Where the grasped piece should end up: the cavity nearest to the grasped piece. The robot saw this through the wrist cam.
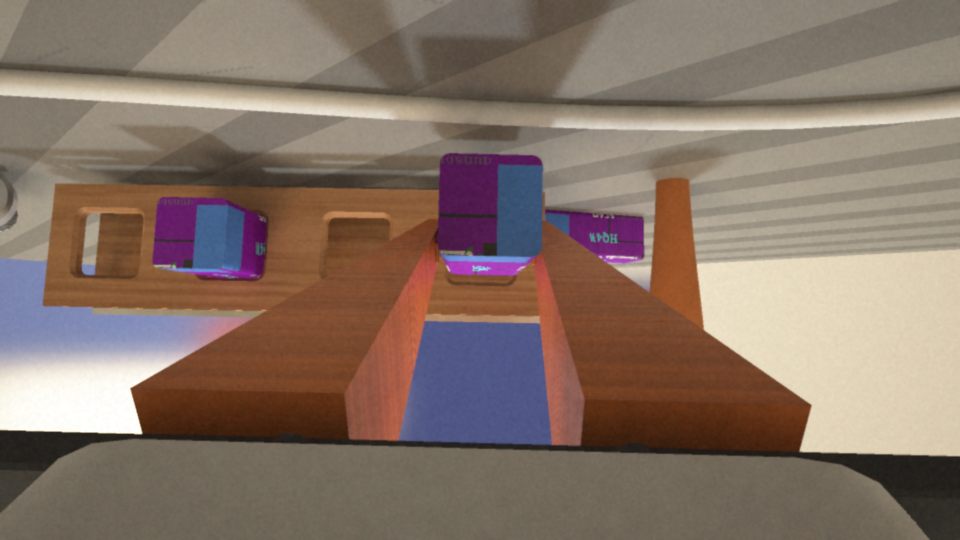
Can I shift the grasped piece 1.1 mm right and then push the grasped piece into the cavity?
No. That move goes the wrong way. Shift the grasped piece 1.1 mm left. Then push it straight in.
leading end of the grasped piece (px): [484, 238]
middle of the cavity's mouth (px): [481, 249]
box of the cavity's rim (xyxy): [448, 217, 514, 282]
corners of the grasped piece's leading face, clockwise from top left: [449, 202], [520, 204], [519, 275], [447, 273]
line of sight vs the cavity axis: 7°
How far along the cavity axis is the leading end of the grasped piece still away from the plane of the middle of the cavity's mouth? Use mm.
Hard to tell from nearly end-on: about 15 to 36 mm. A side view would help.
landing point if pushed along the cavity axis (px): [484, 249]
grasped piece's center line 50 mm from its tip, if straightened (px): [484, 206]
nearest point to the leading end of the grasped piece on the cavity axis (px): [480, 238]
